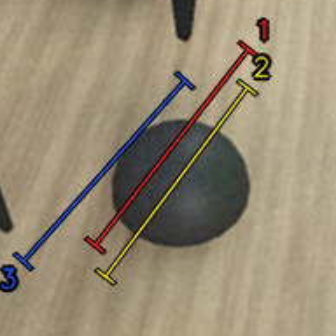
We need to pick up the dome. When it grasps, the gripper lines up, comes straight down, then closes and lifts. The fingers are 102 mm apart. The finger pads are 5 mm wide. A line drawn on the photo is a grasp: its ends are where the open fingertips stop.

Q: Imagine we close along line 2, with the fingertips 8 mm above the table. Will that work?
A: Yes
